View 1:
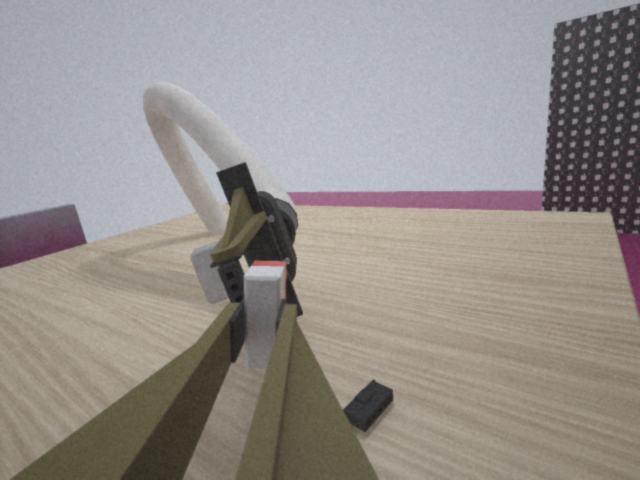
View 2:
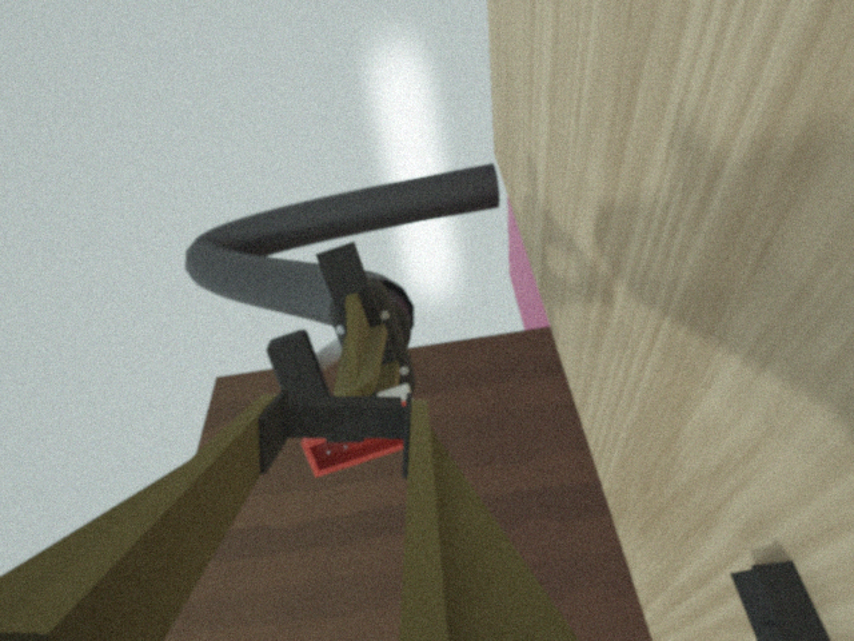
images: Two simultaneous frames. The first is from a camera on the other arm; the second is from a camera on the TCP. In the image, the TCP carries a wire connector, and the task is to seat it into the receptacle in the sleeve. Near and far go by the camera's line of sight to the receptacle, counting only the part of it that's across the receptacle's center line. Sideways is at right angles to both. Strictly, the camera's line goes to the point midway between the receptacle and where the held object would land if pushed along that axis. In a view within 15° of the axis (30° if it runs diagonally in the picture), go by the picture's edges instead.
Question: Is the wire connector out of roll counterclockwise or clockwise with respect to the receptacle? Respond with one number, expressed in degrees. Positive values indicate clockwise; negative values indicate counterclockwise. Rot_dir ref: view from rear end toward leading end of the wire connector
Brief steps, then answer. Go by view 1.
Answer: Across its leading end, its midline runs from [230, 303] to [248, 296]
Matched to the receptacle, that would run from [230, 300] to [249, 299]
So it's rolled about 20° clockwise
Answer: 20
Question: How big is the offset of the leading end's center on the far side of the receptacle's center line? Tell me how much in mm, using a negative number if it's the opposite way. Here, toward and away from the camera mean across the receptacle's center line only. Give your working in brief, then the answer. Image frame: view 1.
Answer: Leading end at [239, 299], receptacle at [270, 302]
Gap along the axis ≈ 4.4 mm
Pushed straight in, it lands at [237, 303]
Its miss has a component of 15.0 px away from the camera
Scale that way ≈ 2.13 px/mm
Offset = 15.0 / 2.13 = 7.0 mm
Answer: 7.0
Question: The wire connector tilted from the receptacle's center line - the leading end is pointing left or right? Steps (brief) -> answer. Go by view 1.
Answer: Leading end at [239, 299]
10 mm back along its center line: [240, 293]
If it were straight, that would be at [244, 292]
The difference has a component of 2.5 px left
At about 2.08 px/mm, that's 2.5 / 2.08 = 1.2 mm
Its rear end leans asin(1.2 / 10) = 7° that way, so its leading end points right
Answer: right
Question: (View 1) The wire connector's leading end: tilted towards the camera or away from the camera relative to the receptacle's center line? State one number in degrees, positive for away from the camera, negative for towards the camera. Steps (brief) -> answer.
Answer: Leading end at [239, 299]
10 mm back along its center line: [240, 293]
If it were straight, that would be at [244, 292]
The difference has a component of 2.7 px away from the camera
At about 1.95 px/mm, that's 2.7 / 1.95 = 1.4 mm
Its rear end leans asin(1.4 / 10) = 8° that way, so its leading end points towards the camera
Answer: -8
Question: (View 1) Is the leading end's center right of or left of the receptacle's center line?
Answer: left
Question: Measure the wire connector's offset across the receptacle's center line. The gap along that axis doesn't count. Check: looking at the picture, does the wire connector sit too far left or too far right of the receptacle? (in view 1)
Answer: Too far left
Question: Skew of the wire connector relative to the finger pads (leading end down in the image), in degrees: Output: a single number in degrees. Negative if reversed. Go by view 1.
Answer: -4
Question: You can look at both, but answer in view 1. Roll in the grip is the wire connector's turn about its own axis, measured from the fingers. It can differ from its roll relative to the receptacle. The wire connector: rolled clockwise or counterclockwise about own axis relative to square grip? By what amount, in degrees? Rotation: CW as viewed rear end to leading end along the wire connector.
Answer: 0 degrees
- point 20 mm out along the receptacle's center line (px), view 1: [275, 287]
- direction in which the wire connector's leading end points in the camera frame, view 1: [0.16, 0.11, -0.98]
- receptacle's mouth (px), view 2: [362, 443]
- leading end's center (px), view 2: [348, 409]
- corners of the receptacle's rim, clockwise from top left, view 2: [309, 447], [406, 415], [414, 439], [319, 471]
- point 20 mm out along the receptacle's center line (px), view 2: [358, 476]
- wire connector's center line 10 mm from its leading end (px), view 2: [345, 417]
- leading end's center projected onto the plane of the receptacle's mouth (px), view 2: [349, 403]
